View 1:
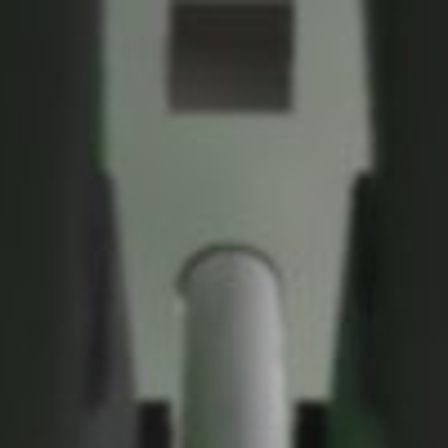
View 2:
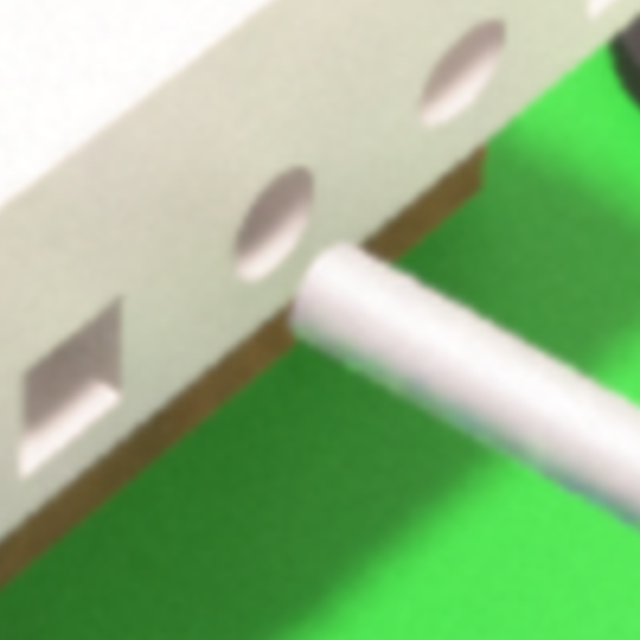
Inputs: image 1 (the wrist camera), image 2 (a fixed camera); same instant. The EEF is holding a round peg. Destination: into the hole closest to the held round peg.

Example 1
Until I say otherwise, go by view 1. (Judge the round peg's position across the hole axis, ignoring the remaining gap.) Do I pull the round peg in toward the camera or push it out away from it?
Push it out away from the camera, 3.5 mm.
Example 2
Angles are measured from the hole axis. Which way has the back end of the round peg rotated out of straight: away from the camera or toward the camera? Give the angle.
Away from the camera, 2°
